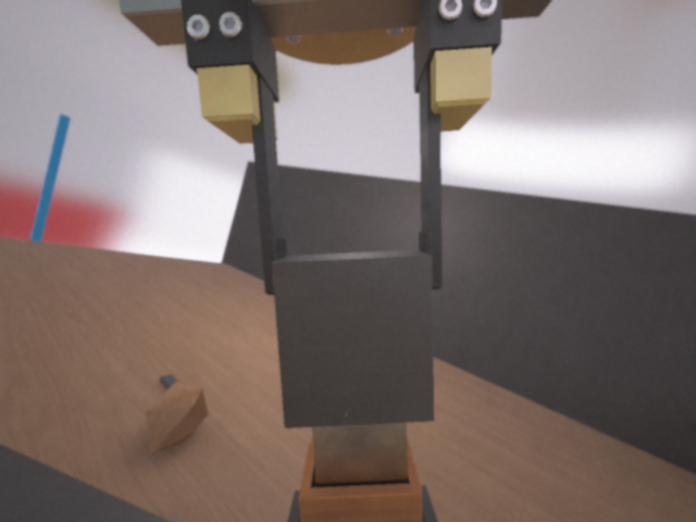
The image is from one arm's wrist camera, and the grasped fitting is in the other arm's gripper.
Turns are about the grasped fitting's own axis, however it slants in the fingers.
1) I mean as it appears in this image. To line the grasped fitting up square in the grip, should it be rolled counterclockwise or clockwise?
Clockwise
